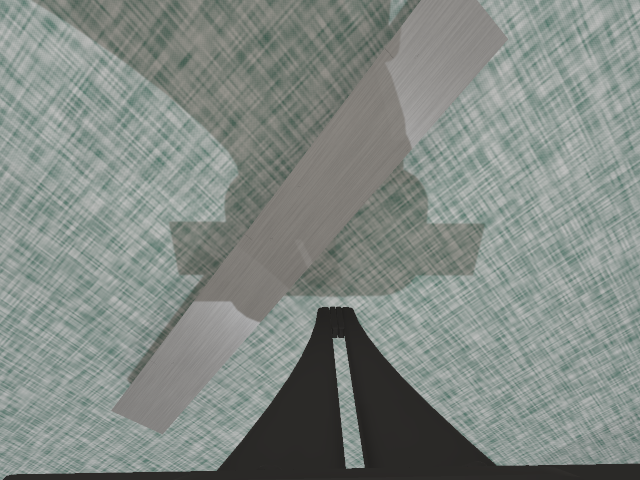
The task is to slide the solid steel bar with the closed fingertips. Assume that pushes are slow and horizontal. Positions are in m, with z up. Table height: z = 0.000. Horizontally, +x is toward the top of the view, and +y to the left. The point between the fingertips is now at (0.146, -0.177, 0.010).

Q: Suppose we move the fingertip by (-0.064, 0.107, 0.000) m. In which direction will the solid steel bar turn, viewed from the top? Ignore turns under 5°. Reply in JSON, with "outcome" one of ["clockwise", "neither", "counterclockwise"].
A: {"outcome": "clockwise"}

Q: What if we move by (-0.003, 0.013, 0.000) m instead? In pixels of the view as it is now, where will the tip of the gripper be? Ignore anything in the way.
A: (305, 316)
